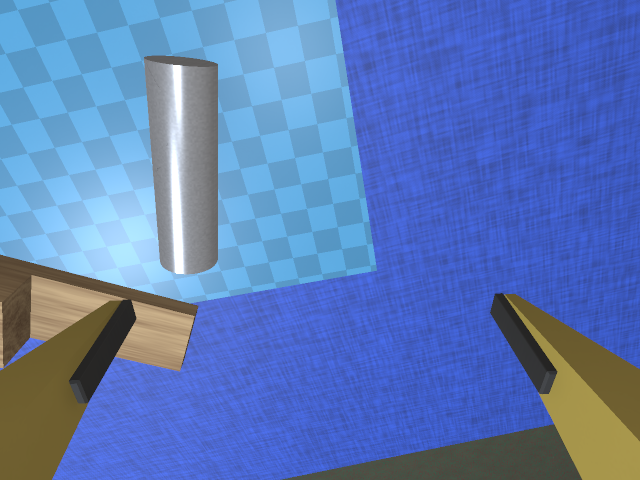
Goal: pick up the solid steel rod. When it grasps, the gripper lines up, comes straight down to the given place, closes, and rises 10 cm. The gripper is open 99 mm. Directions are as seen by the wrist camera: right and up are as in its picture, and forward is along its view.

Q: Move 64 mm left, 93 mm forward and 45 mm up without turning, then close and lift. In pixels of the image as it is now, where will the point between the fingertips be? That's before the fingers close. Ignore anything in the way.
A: [189, 188]

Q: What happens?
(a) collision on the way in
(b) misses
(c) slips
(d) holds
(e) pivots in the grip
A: d

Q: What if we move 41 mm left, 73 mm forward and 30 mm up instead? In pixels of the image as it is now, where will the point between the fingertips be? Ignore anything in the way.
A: [226, 213]

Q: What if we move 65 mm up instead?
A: [314, 70]

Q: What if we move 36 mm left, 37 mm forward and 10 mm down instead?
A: [218, 316]
